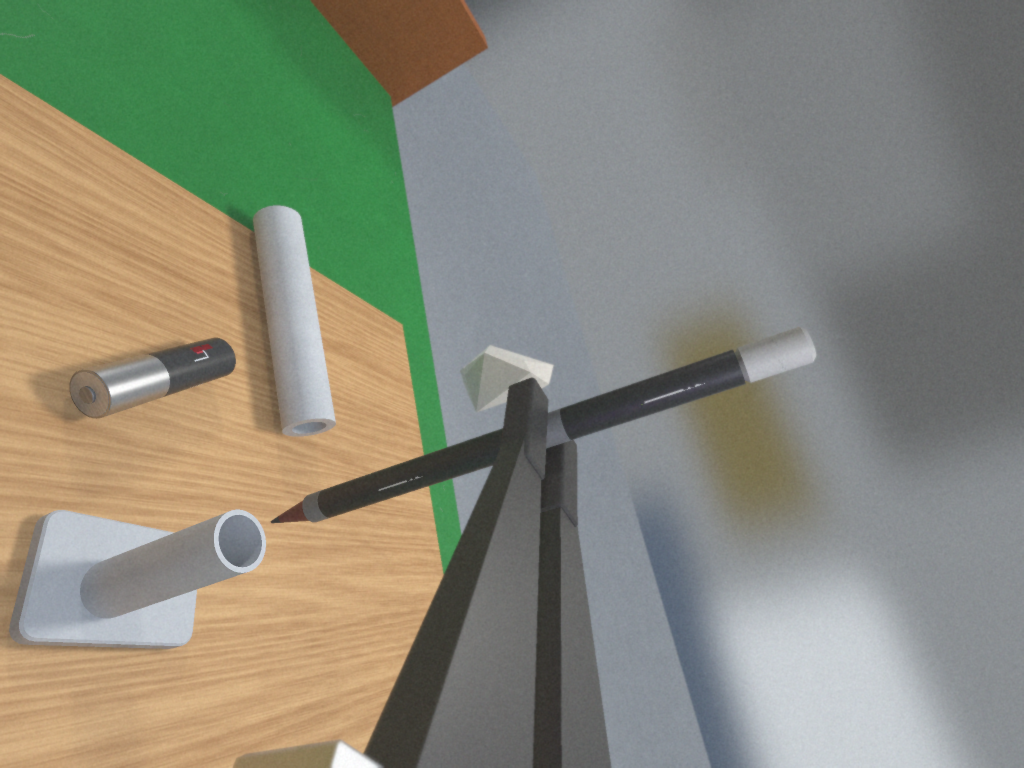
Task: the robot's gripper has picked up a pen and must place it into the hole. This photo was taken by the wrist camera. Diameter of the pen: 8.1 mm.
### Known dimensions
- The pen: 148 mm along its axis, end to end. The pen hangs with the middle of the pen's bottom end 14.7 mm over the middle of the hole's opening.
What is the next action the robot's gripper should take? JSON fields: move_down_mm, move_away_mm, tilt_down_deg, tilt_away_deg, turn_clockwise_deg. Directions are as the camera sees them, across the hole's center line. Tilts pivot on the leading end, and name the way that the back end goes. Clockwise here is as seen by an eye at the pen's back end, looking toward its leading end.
{"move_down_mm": 2.0, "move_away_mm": 1.7, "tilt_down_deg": -2, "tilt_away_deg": -1, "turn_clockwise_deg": 0}
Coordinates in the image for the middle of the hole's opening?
[241, 540]
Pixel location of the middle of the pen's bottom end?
[271, 521]
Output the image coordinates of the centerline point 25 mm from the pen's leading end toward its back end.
[341, 498]
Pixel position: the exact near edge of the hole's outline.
[220, 548]
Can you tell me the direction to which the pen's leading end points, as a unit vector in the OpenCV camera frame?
[-0.89, 0.33, 0.31]
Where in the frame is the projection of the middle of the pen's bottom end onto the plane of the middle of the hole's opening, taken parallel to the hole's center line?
[234, 535]
